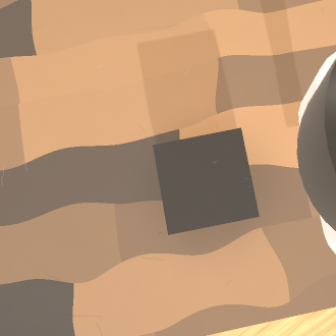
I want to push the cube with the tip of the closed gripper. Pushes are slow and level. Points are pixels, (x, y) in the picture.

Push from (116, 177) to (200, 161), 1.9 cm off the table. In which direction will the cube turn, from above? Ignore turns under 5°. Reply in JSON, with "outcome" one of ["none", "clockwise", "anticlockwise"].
{"outcome": "clockwise"}
